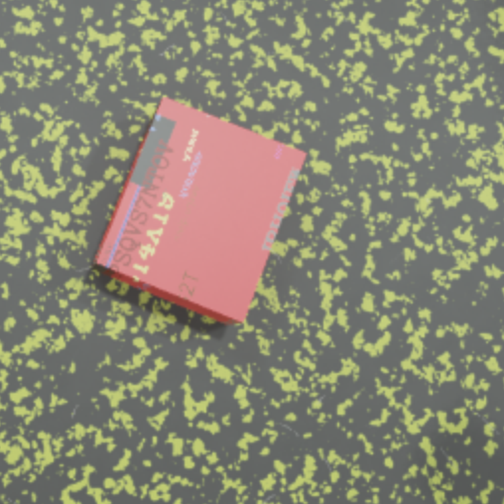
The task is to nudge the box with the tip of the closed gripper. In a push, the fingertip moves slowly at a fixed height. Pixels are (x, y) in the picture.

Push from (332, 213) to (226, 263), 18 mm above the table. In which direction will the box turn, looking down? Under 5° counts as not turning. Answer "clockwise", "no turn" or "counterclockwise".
clockwise

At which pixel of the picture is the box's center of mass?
(196, 212)
